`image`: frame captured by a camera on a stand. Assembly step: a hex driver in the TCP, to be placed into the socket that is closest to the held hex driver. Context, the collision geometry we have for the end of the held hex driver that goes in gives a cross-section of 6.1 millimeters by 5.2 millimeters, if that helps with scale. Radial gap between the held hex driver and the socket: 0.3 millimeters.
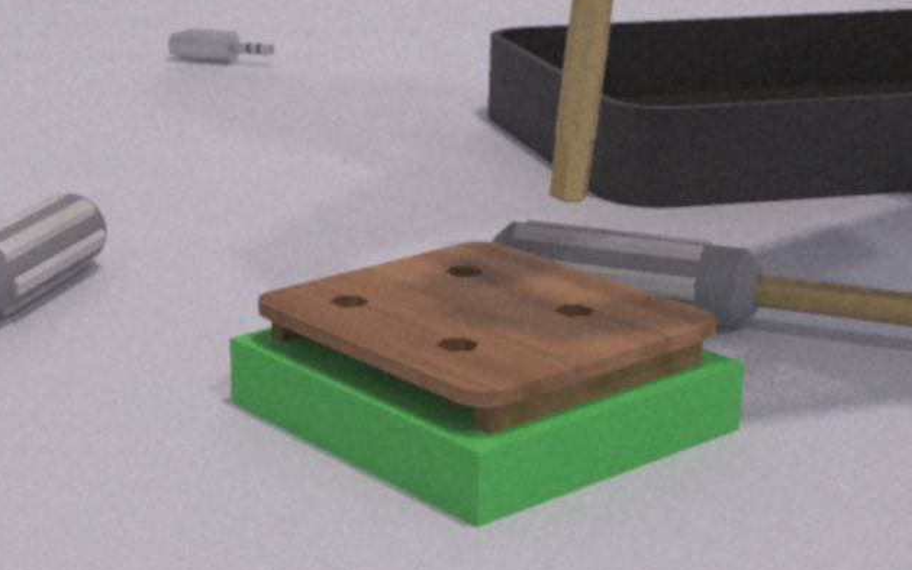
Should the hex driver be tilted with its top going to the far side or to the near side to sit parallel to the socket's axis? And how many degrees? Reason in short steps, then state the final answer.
If it were straight, the hex driver would be seen about 75° from end-on
It's seen about 70° from end-on
Its top leans 75 - 70 = 5° to the near side, so its bottom points to the far side
So: Far side, 5°

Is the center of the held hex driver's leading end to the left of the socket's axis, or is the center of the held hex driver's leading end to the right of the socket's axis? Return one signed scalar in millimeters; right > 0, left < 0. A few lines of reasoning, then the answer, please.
Bottom at [567, 197], socket at [574, 310]
Gap along the axis ≈ 18.6 mm
Pushed straight in, it lands at [562, 310]
Its miss has a component of 12.1 px left
Scale that way ≈ 6.39 px/mm
Offset = 12.1 / 6.39 = 1.9 mm
So: -1.9

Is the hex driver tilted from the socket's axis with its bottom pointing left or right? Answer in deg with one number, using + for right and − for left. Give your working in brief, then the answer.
Bottom at [567, 197]
20 mm back along its center line: [583, 72]
If it were straight, that would be at [573, 69]
The difference has a component of 9.8 px right
At about 6.71 px/mm, that's 9.8 / 6.71 = 1.5 mm
Its top leans asin(1.5 / 20) = 4° that way, so its bottom points left
So: -4
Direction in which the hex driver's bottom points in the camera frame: [-0.05, 0.91, 0.41]
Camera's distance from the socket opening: 28.3 cm
